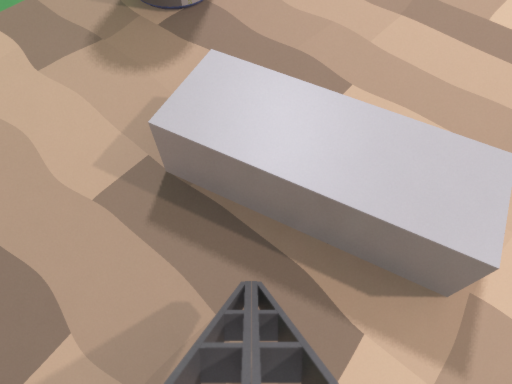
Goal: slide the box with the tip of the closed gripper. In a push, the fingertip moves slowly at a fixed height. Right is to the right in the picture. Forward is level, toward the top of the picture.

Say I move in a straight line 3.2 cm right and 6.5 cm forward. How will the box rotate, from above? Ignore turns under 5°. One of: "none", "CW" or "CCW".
none

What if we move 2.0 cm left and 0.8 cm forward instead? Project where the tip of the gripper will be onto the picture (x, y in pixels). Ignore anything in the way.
(204, 272)

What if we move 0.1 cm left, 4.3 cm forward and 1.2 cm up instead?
(249, 187)

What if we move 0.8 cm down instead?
(251, 296)
